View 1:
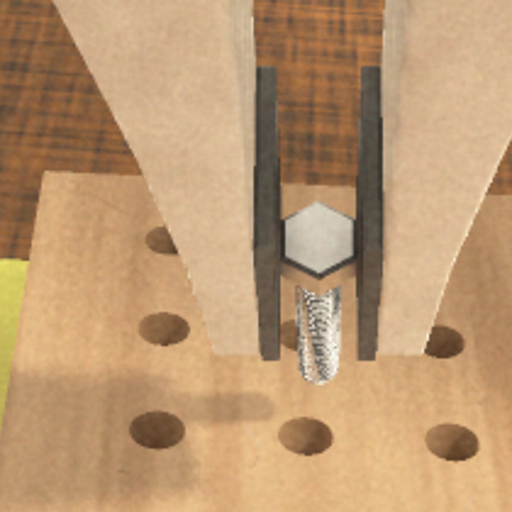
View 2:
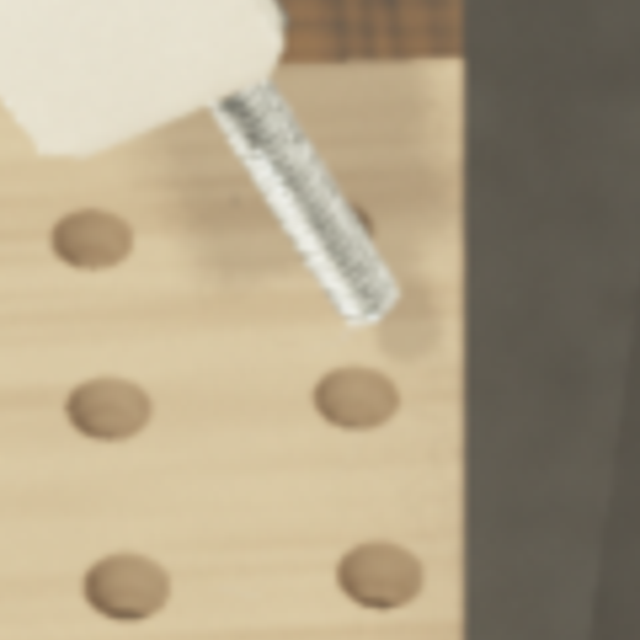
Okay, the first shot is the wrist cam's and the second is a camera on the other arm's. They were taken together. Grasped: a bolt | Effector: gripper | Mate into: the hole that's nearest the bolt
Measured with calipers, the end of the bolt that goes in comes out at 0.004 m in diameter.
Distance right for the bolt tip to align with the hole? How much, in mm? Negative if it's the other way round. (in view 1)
-0.5
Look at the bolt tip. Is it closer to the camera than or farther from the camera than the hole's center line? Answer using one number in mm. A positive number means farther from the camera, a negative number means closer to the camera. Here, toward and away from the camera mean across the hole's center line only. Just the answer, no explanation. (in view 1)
0.2
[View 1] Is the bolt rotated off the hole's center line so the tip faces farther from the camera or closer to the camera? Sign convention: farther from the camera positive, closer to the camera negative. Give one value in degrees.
28
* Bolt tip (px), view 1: (318, 366)
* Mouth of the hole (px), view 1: (305, 436)
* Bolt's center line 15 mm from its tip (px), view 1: (318, 304)
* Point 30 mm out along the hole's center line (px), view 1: (332, 188)
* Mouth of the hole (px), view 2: (356, 397)
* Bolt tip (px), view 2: (369, 302)
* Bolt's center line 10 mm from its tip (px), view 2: (301, 192)
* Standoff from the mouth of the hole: 9.1 mm
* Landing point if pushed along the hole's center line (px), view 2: (359, 404)
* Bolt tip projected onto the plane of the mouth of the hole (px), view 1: (311, 435)
